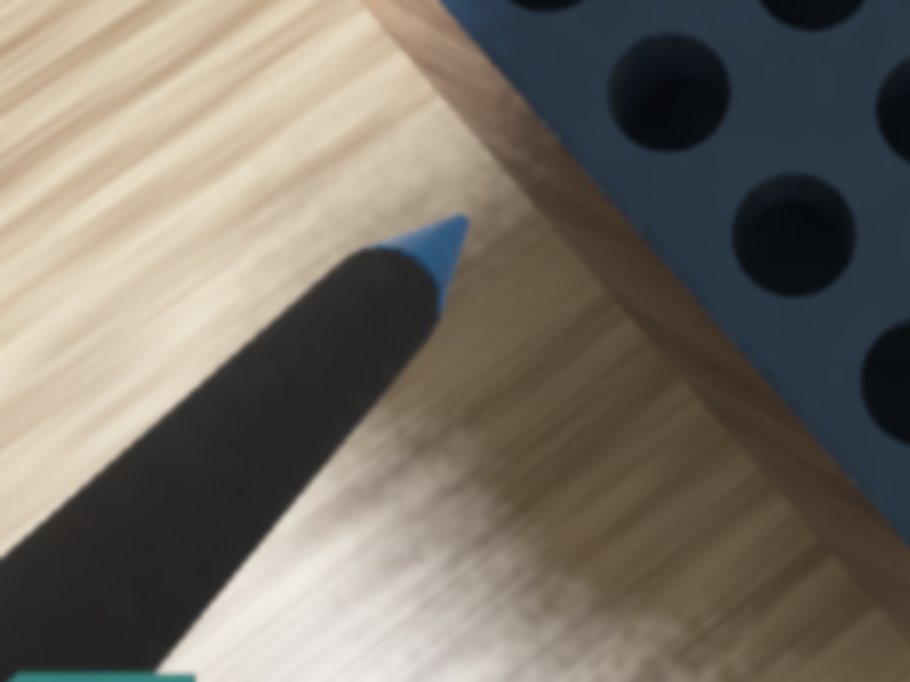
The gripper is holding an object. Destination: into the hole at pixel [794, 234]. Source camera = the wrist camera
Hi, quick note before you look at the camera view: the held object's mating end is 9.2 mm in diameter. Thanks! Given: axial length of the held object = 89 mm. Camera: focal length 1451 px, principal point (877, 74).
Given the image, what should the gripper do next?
Tilt the object's top 3 deg right and 24 deg up in the image, pivoting on its tip. Shift the object 31.3 mm right. Then push it straight in.
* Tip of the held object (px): (459, 223)
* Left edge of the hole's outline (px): (731, 234)
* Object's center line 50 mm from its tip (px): (222, 468)
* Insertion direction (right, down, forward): [-0.06, 0.22, 0.97]
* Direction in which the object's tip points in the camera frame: [0.00, -0.19, 0.98]

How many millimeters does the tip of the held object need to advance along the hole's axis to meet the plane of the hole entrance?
Can't tell exactly from nearly end-on: roughly 0 to 9 mm. A side view would help.
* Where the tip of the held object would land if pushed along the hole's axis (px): (464, 226)
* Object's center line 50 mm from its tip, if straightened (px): (280, 122)
